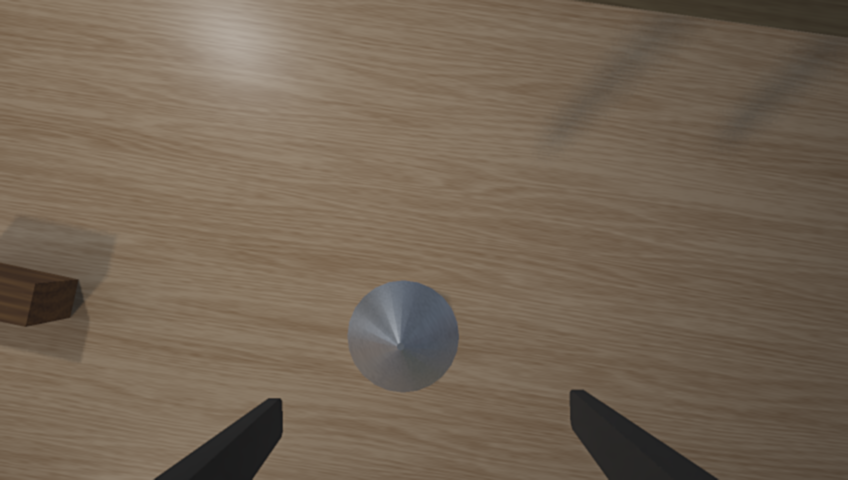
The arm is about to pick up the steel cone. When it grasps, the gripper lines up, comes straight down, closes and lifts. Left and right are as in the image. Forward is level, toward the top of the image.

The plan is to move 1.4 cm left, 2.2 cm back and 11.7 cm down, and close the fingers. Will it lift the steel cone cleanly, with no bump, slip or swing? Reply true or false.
false

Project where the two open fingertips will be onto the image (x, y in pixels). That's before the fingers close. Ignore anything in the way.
(323, 375) and (486, 371)
